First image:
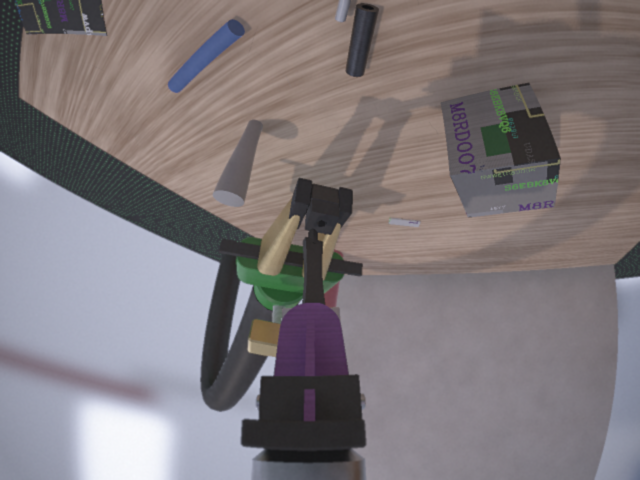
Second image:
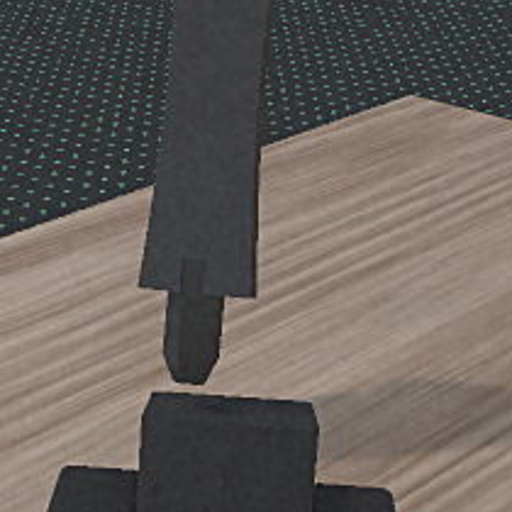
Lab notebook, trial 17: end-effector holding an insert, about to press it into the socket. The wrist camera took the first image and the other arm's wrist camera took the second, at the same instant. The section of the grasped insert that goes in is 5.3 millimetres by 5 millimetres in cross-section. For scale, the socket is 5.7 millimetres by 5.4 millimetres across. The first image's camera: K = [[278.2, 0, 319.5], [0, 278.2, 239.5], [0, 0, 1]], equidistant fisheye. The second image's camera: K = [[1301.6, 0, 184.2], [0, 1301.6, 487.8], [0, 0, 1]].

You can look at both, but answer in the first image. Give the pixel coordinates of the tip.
[312, 230]
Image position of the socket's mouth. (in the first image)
[321, 223]
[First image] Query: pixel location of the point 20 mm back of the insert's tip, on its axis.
[313, 259]
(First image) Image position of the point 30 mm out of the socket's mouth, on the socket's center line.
[320, 270]
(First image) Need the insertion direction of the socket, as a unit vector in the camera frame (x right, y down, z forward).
[0.02, -0.78, 0.62]
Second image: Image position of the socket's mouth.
[231, 409]
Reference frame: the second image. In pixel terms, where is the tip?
[189, 383]
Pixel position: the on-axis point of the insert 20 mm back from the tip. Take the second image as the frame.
[209, 158]
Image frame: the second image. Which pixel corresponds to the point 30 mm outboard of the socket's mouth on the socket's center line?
[255, 76]
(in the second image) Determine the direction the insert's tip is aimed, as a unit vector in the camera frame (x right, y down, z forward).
[-0.09, 0.98, 0.17]
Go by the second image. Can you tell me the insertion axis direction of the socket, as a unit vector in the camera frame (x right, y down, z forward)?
[-0.06, 0.97, 0.23]
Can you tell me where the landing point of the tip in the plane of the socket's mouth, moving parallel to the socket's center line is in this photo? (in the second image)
[187, 412]
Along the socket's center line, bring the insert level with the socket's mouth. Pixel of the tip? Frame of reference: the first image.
[313, 226]
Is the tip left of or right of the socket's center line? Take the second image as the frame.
Left
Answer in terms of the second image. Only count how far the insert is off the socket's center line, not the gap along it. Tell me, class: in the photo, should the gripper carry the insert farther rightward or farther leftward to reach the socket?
It should carry it farther rightward.
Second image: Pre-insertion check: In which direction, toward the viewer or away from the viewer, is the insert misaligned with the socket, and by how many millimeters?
Toward the viewer, 3.4 mm
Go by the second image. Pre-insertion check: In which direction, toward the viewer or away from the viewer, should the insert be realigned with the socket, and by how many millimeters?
Away from the viewer, 3.4 mm
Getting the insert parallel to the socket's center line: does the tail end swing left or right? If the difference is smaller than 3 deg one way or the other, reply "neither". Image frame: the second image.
neither
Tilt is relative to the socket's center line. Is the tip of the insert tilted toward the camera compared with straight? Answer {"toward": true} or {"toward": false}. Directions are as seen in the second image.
{"toward": true}
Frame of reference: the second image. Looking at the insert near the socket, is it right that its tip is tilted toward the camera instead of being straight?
Yes
